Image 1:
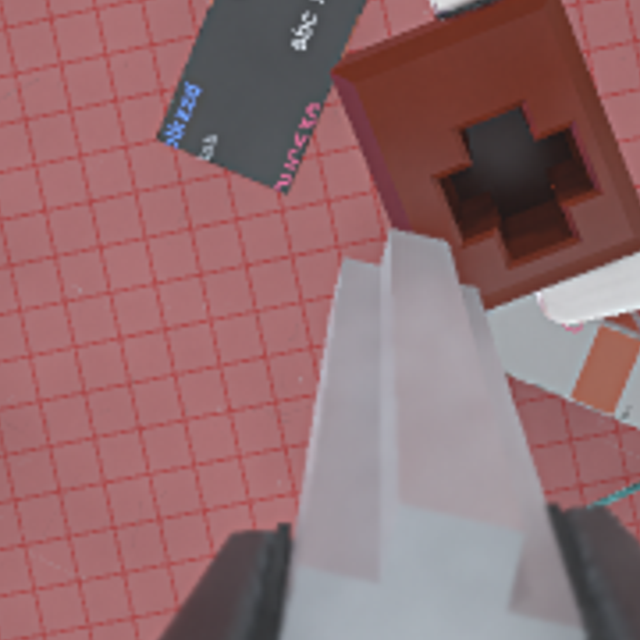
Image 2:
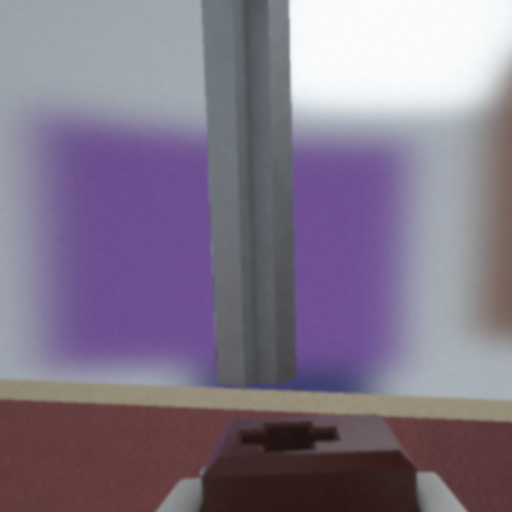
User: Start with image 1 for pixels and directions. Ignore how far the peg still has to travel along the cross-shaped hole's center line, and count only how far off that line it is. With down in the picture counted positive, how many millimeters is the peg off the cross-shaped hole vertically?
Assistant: 13 mm

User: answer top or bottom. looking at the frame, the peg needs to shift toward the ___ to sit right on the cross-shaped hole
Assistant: top

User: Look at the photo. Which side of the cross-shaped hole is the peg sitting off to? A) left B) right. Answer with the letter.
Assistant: A

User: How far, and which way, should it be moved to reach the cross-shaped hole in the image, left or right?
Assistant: 14 mm right

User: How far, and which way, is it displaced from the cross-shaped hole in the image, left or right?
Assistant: 14 mm left

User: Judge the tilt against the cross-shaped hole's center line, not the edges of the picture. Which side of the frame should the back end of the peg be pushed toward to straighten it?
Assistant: Left

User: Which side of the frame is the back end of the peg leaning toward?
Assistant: Right

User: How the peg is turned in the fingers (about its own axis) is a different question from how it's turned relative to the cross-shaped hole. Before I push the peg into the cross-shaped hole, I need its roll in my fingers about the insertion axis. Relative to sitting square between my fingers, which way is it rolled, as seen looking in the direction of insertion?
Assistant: Clockwise

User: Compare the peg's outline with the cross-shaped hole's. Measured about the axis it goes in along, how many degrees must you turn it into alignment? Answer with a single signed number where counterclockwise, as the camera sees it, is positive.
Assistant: +35 degrees

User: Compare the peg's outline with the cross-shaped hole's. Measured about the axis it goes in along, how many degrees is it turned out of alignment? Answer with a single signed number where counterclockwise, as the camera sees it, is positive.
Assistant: -35 degrees
